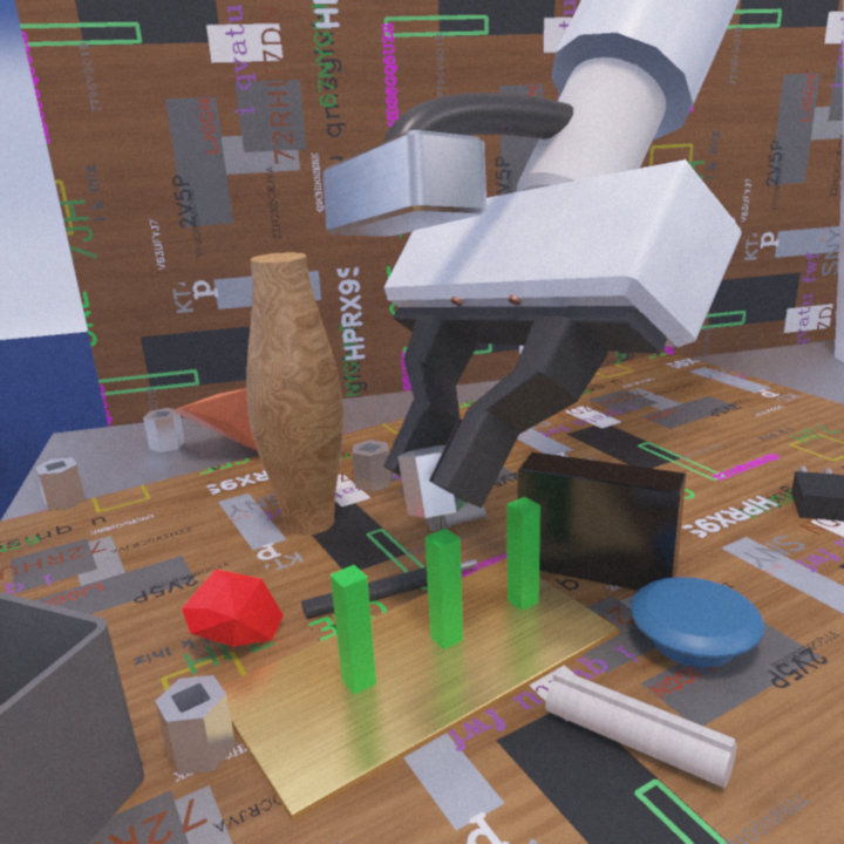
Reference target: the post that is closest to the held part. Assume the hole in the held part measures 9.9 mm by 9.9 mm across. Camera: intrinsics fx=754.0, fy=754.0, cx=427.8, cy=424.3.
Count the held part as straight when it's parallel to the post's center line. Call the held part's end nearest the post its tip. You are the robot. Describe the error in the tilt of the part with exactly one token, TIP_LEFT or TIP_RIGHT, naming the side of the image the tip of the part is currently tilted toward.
TIP_RIGHT
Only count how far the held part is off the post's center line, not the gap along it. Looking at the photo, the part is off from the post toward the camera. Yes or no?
No
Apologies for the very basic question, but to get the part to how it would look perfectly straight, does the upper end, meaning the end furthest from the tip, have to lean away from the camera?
No
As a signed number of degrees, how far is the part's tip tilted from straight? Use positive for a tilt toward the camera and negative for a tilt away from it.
+16°
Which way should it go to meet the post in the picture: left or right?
Right
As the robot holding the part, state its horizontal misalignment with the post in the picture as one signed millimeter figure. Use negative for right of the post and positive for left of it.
+1.4 mm
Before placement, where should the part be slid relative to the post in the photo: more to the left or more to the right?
It should be slid more to the right.
